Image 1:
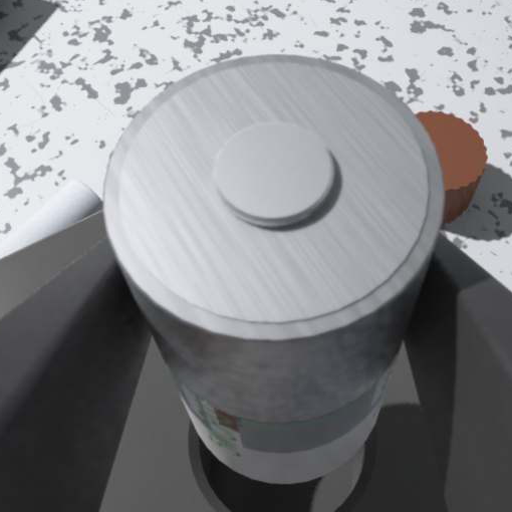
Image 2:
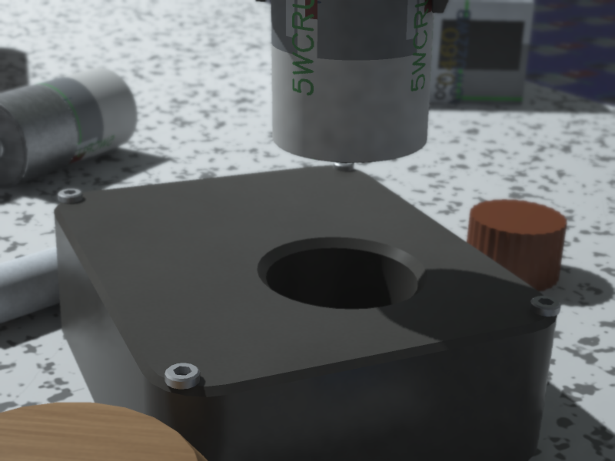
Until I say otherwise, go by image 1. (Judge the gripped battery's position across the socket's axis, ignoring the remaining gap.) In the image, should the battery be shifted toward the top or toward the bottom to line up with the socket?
Toward the bottom

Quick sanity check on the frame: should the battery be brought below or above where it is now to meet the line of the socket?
Below

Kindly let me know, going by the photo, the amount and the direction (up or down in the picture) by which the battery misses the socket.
Up, 1 mm

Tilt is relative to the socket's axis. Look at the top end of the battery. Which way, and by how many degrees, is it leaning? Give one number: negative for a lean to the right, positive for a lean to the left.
+2°
